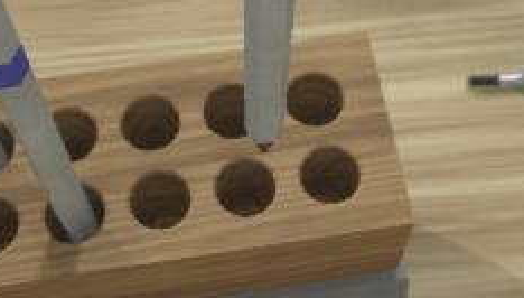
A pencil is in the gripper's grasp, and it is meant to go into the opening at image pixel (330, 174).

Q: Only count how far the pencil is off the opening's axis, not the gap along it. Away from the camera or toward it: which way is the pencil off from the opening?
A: toward

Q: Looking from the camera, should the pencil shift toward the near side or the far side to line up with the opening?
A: Far side

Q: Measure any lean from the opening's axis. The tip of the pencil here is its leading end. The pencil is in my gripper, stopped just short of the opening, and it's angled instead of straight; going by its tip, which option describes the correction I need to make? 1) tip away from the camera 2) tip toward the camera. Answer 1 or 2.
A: 2

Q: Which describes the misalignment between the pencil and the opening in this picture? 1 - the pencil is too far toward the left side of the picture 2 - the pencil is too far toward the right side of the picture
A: 1
